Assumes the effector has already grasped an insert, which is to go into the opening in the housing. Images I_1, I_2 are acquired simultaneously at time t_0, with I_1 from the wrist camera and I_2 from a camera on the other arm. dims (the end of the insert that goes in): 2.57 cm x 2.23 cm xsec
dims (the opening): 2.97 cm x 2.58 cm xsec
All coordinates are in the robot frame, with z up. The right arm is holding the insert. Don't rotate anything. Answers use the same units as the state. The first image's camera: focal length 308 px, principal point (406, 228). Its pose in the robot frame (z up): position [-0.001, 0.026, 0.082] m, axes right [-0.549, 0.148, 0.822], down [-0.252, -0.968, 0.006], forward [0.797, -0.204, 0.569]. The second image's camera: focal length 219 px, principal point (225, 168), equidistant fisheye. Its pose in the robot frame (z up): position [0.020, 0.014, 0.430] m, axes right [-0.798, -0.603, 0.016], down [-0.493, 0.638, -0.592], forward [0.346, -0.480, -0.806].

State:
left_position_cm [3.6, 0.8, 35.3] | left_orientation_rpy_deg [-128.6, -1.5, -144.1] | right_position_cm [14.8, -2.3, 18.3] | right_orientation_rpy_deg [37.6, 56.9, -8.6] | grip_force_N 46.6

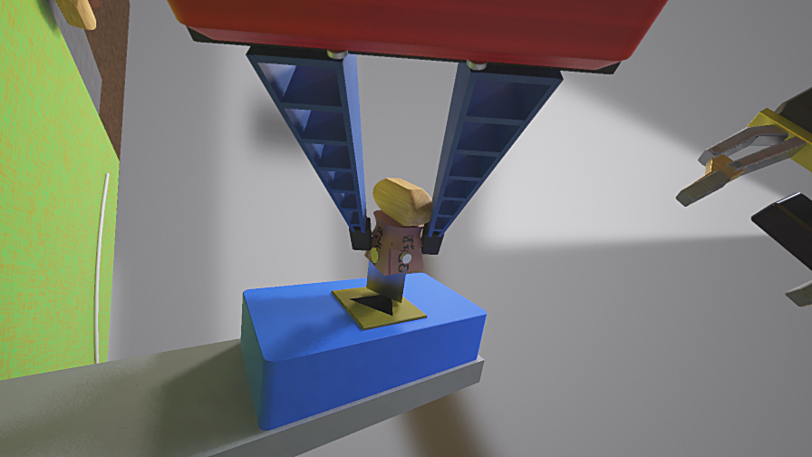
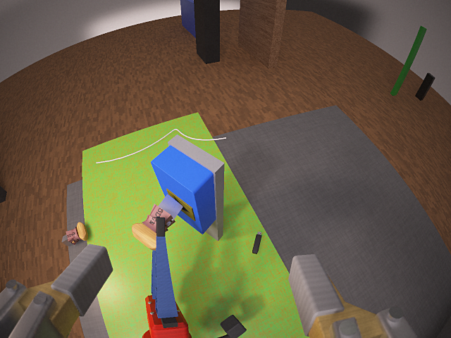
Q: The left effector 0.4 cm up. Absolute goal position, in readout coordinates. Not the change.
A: [3.6, 0.8, 35.7]

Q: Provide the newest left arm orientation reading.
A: [-128.6, -1.5, -144.1]
